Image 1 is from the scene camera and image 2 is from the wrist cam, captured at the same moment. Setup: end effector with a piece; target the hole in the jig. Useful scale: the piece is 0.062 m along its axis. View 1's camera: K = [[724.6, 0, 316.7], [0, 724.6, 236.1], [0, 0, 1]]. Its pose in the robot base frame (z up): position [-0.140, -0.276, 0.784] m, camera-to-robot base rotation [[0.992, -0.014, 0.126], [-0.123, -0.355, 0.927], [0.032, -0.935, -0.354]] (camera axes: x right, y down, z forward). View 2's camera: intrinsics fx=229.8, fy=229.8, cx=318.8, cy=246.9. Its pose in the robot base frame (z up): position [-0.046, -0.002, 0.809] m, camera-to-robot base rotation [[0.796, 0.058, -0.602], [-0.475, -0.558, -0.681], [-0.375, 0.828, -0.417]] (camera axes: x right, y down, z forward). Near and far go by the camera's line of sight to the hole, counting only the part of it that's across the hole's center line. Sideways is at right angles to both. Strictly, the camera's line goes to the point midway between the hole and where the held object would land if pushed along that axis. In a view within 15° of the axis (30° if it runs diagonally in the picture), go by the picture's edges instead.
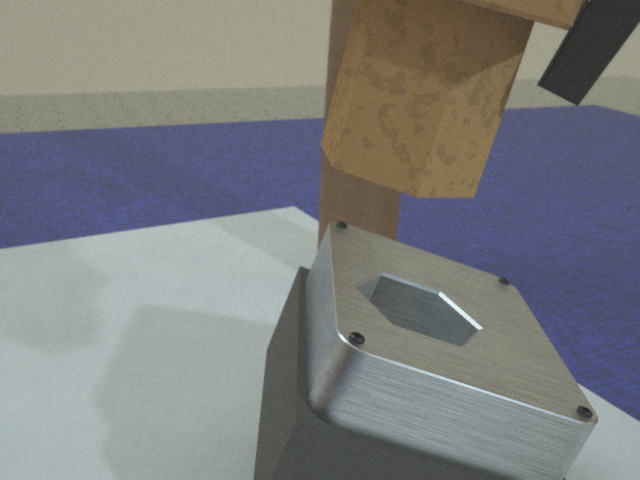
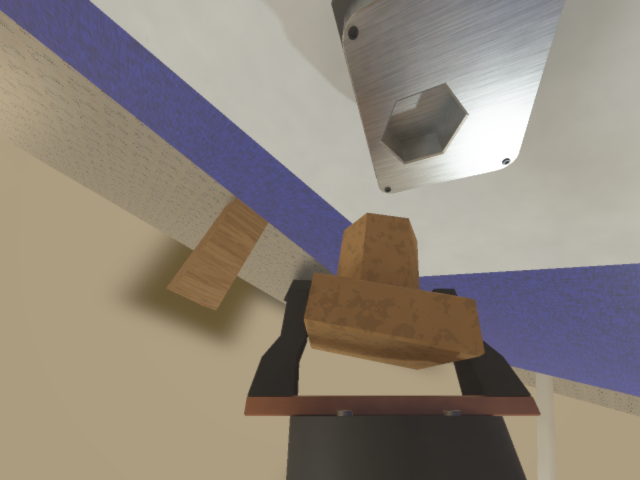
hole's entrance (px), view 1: (418, 306)
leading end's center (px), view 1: (394, 169)
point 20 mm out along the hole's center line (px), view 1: (444, 251)
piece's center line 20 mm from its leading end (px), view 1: (418, 92)
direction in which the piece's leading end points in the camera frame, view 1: [-0.25, 0.91, 0.34]
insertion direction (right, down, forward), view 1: [-0.35, 0.88, 0.33]
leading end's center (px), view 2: (380, 235)
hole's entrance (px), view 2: (421, 129)
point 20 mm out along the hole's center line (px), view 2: (428, 151)
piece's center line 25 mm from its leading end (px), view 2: (377, 275)
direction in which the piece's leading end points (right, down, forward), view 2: [0.18, -0.83, 0.52]
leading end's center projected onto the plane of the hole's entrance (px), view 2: (376, 183)
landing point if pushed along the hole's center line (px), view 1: (331, 319)
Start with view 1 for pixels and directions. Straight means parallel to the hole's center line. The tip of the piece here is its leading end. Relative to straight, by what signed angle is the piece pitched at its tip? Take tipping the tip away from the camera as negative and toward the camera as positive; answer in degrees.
-2°
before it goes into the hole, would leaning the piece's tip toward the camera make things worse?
no
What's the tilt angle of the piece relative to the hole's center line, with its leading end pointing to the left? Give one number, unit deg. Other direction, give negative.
-6
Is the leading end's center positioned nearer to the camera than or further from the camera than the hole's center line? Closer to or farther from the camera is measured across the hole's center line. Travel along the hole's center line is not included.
nearer
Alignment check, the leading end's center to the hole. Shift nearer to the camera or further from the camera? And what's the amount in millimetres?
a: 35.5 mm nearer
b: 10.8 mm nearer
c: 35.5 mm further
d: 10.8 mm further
c
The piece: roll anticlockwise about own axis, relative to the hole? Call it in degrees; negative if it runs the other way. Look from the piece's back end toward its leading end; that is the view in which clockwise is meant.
-23
